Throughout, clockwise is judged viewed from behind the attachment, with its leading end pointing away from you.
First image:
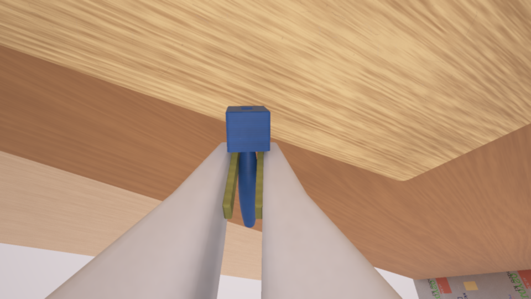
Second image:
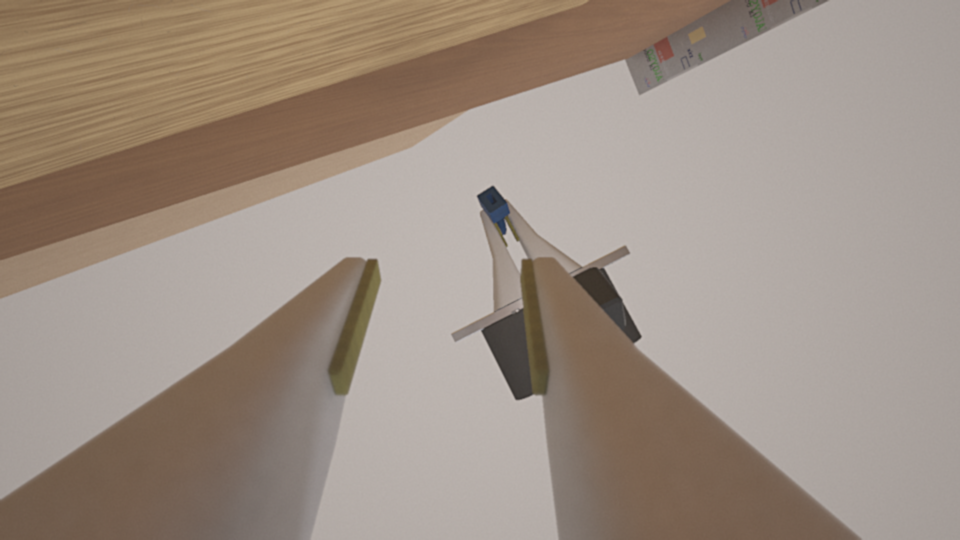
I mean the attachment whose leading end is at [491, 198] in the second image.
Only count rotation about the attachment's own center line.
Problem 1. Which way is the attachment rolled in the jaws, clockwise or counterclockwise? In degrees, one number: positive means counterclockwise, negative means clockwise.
-7

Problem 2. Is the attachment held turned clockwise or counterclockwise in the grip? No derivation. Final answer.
Clockwise
